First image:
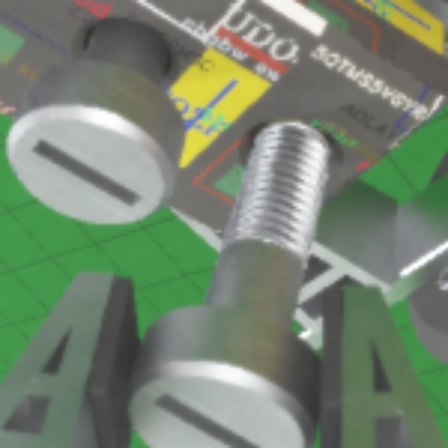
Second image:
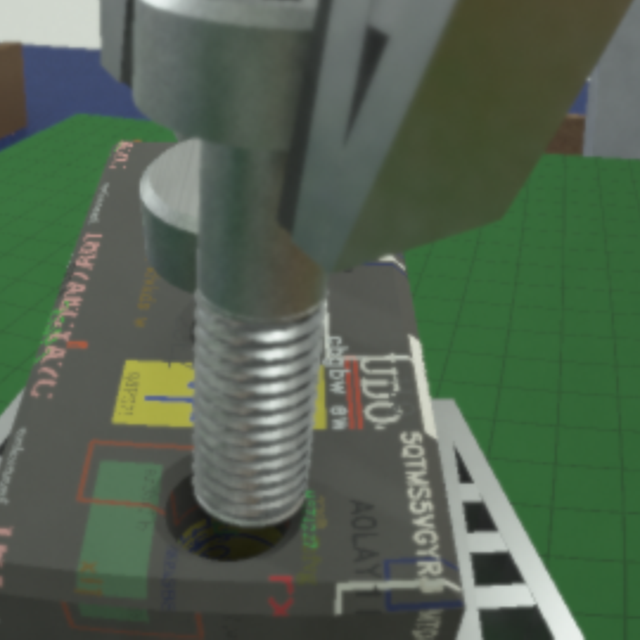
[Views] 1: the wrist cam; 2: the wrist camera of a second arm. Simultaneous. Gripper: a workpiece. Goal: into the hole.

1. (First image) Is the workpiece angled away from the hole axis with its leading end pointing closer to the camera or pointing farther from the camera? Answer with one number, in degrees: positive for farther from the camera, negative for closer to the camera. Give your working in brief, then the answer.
If it were straight, the workpiece would be seen about 47° from end-on
It's seen about 40° from end-on
Its back end leans 47 - 40 = 7° closer to the camera, so its leading end points farther from the camera
So: +7
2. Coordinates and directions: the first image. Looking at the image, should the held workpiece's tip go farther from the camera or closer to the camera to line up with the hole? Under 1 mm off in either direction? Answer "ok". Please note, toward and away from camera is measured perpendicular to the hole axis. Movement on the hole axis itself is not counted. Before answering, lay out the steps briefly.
The first image: leading end at (293, 149), hole at (290, 156)
The second image: leading end at (249, 490), hole at (227, 503)
Let g be the gap along the axis, d the offset away from the first image's camera, and s the offset to the right in the first image
s ≈ 0.2 mm
In the first image it looks -1.0 mm out along the axis: 0.73 g + 0.68 d = -1.0
In the second image it looks 2.4 mm across the axis (right is positive): -0.91 d + 0.41 s = 2.4
Solving: g = 1.0 mm, d = -2.5 mm
So: farther
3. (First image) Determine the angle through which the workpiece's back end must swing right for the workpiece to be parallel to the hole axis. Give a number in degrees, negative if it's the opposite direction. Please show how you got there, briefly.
Leading end at (293, 149)
50 mm back along its center line: (221, 408)
If it were straight, that would be at (252, 439)
The difference has a component of 34.5 px left
At about 8.5 px/mm, that's 34.5 / 8.5 = 4.1 mm
Its back end leans asin(4.1 / 50) = 5° that way, so its leading end points right
So: +5
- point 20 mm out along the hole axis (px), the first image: (276, 257)
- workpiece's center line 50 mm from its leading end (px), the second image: (278, 20)
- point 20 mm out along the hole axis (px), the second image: (218, 369)
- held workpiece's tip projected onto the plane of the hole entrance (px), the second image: (250, 495)
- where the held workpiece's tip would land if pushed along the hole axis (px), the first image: (293, 145)
